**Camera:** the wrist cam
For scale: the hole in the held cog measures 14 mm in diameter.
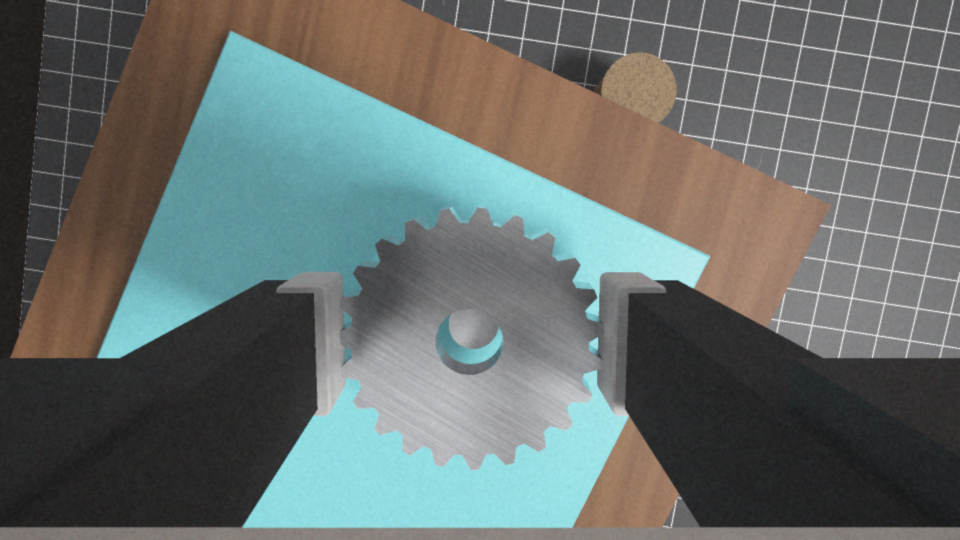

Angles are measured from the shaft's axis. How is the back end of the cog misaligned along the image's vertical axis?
Tilted down
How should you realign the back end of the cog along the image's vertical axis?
Tilt it up
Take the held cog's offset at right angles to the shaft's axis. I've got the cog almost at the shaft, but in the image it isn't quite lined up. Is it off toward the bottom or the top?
bottom
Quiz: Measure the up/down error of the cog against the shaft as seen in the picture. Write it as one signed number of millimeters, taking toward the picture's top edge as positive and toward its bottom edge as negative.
-2 mm
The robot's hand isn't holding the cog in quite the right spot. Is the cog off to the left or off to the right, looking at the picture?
It's off to the left.
